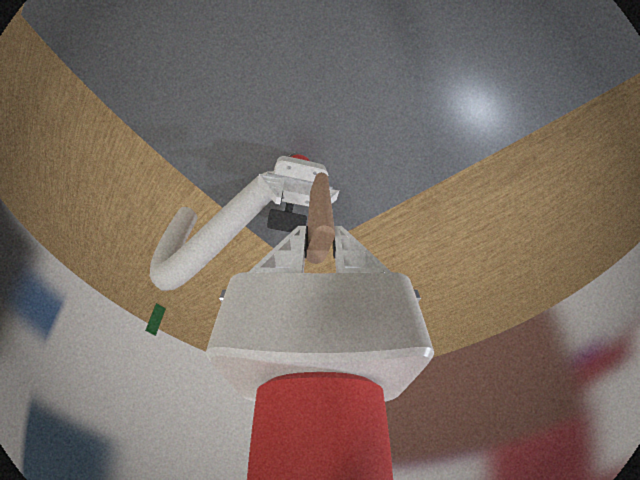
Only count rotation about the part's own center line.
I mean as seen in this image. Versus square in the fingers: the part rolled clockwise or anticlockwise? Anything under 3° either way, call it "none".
Clockwise
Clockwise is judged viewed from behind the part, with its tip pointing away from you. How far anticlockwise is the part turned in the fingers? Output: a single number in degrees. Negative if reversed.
-18
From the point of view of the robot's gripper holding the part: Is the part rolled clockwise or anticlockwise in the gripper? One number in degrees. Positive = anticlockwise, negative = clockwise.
-18
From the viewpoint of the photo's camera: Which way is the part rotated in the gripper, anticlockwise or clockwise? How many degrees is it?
18° clockwise
